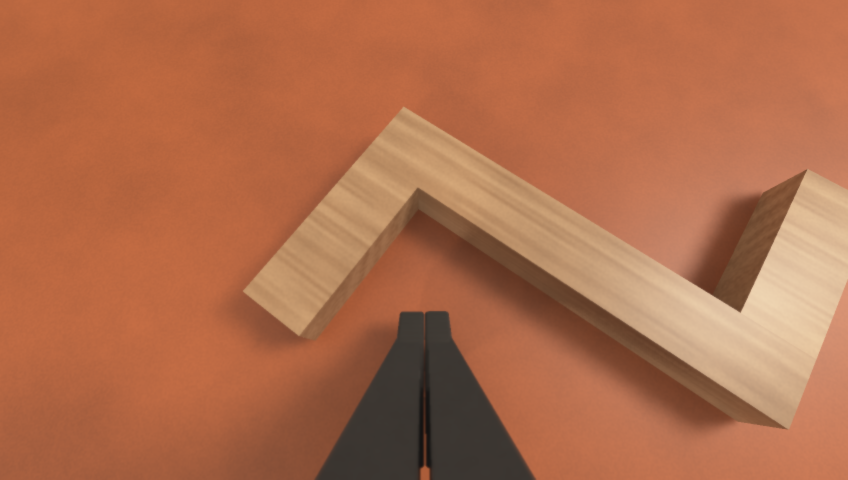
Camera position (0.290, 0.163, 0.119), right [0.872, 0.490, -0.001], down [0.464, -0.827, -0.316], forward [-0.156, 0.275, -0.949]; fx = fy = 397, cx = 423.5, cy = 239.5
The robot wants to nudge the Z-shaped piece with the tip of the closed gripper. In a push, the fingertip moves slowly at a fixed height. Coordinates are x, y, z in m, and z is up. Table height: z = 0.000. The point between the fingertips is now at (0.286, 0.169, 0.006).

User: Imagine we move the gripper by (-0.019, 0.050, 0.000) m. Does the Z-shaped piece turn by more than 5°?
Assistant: Yes

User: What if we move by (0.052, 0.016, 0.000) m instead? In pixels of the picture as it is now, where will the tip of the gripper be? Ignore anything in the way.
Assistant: (624, 386)

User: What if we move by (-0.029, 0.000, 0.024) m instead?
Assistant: (313, 271)

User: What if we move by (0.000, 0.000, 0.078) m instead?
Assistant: (424, 282)

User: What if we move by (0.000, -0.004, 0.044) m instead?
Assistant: (414, 343)

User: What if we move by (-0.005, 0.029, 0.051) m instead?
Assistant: (477, 162)
